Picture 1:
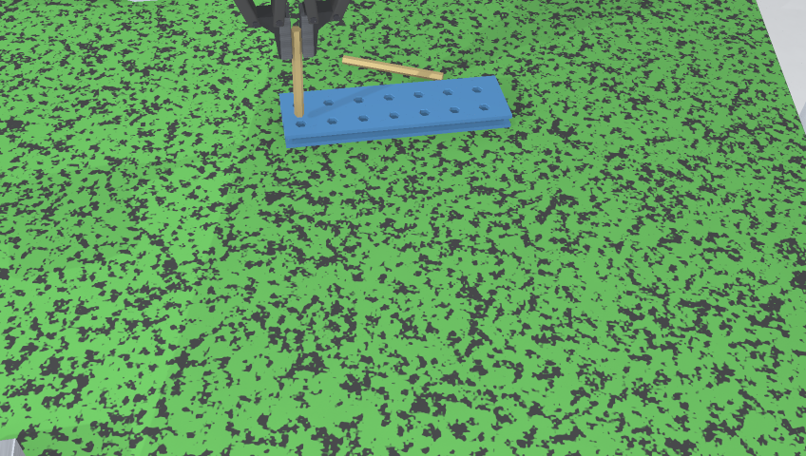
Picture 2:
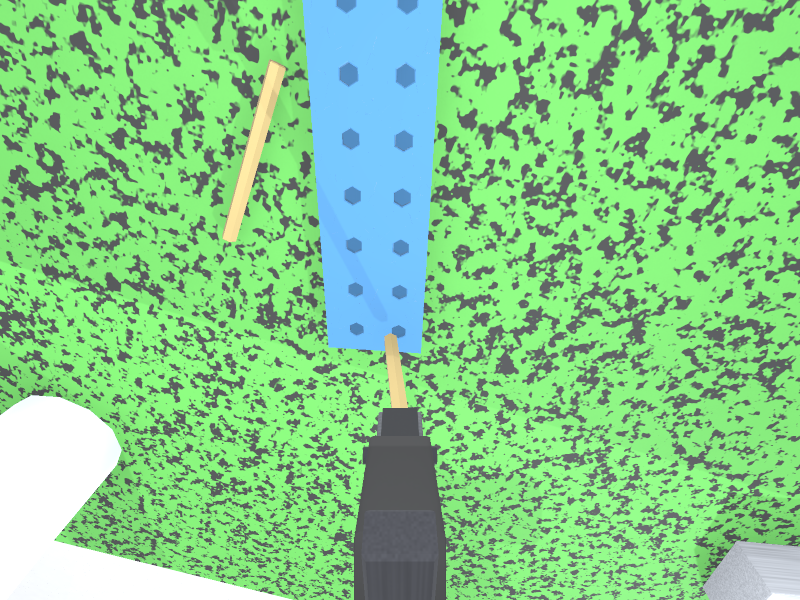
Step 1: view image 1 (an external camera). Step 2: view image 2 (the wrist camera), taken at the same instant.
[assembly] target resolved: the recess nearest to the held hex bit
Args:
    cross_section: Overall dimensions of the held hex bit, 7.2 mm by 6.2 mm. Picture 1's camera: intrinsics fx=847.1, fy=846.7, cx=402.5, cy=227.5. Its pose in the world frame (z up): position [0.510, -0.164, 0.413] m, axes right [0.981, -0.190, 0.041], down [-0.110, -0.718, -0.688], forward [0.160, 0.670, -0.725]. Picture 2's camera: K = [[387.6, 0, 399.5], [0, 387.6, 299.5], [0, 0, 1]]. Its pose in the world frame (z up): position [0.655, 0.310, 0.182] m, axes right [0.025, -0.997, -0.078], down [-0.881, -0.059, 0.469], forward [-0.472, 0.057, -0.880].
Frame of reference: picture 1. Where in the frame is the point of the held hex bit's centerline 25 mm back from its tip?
(298, 91)

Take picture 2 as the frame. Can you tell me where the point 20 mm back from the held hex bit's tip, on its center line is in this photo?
(393, 362)

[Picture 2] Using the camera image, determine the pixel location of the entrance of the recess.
(398, 332)

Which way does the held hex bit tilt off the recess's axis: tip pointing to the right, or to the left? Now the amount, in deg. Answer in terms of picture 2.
Left, 10°

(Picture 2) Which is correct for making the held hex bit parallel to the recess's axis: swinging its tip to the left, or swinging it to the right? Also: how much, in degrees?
Right, 10°

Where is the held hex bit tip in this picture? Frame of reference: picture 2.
(390, 338)

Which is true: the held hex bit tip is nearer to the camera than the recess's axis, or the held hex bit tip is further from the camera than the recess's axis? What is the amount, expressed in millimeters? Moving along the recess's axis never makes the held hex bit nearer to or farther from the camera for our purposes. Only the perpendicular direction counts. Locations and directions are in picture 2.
Further, 0.9 mm

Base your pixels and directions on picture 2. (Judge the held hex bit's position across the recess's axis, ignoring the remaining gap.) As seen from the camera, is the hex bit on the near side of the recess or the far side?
far

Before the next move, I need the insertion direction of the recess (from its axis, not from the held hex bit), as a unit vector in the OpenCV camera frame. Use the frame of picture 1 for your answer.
[-0.04, 0.69, 0.72]

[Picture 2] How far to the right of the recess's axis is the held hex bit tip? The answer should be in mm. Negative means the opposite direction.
-3.5

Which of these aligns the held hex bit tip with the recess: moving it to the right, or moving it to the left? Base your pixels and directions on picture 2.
Right

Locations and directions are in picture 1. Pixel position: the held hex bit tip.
(299, 114)

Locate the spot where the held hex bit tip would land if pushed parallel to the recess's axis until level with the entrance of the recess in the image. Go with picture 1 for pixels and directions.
(299, 120)

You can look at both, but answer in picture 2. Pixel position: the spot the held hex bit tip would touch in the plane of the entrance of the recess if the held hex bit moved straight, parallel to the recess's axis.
(391, 332)

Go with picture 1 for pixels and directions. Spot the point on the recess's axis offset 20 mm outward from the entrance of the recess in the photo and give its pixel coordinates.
(299, 101)

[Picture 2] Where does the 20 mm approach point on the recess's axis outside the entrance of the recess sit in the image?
(394, 354)

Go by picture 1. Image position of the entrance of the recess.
(300, 123)

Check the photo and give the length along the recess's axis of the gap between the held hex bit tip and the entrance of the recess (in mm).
5.6 mm
